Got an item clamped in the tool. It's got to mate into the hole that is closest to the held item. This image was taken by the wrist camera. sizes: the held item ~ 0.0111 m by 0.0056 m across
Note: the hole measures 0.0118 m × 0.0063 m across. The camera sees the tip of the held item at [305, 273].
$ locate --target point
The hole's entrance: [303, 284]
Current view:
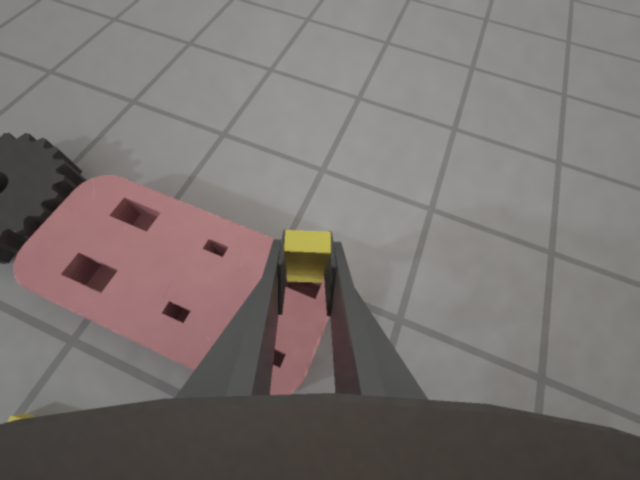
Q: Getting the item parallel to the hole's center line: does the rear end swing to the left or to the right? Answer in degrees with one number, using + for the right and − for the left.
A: -1
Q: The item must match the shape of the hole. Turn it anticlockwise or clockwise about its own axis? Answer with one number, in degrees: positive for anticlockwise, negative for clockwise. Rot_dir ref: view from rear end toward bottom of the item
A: -22
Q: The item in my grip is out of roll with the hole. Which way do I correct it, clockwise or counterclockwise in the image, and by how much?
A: Clockwise, by 22°.
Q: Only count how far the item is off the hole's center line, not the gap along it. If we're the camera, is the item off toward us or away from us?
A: away from us
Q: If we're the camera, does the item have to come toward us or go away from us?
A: toward us
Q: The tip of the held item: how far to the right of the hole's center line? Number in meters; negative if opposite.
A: +0.0006
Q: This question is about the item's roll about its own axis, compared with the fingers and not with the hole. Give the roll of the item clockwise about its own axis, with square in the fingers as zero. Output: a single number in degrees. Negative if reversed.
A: 0
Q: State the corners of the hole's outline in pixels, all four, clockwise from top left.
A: [291, 269], [322, 282], [315, 299], [283, 285]
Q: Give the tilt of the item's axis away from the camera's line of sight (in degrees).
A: 18
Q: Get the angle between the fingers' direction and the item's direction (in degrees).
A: 55
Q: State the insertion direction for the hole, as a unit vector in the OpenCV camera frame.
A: [-0.04, 0.41, 0.91]
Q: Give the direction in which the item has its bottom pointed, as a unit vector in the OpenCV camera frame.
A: [-0.05, 0.40, 0.91]
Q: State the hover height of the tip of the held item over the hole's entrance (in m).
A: 0.0067
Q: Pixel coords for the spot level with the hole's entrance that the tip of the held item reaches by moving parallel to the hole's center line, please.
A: [305, 279]
